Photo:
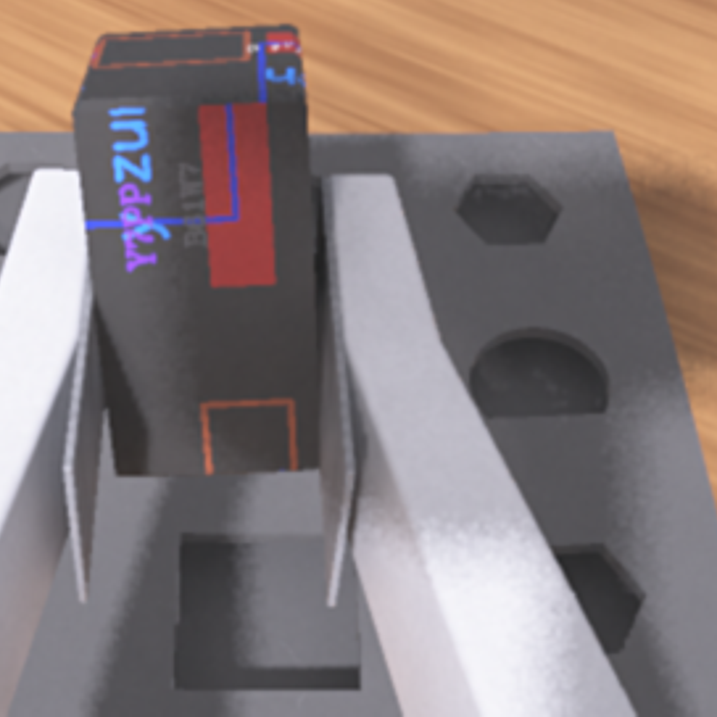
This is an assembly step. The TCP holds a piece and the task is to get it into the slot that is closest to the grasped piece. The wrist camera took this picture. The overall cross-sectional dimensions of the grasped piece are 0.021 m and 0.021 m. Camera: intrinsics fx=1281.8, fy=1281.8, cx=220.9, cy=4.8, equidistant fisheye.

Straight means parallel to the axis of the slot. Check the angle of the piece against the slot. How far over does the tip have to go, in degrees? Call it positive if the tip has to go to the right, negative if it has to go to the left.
-3°
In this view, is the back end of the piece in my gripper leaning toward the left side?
Yes
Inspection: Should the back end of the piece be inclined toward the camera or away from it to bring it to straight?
The back end should be inclined 20° toward the camera.
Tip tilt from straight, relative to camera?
20° toward the camera.
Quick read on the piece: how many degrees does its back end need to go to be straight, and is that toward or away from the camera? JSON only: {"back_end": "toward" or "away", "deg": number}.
{"back_end": "toward", "deg": 20}
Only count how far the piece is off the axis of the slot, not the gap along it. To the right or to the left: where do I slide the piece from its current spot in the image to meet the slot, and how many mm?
To the right, 6 mm
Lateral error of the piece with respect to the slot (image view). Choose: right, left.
Left
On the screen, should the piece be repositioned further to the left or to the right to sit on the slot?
It should be repositioned further to the right.
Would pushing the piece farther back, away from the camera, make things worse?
No
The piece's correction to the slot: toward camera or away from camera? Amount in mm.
Away from camera, 4 mm.
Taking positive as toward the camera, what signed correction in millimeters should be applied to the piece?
-4 mm
